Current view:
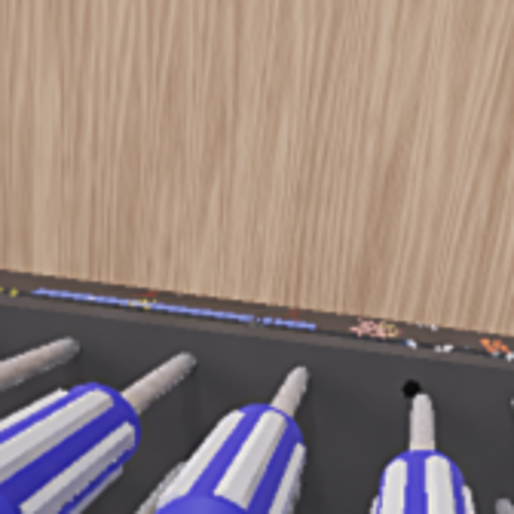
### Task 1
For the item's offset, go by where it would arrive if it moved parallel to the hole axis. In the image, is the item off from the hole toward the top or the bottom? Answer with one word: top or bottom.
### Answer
bottom
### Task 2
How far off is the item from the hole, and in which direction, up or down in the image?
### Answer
2.8 mm down
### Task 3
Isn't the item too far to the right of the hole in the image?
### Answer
Yes
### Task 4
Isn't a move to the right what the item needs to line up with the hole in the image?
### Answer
No
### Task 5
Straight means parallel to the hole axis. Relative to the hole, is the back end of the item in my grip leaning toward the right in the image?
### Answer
No
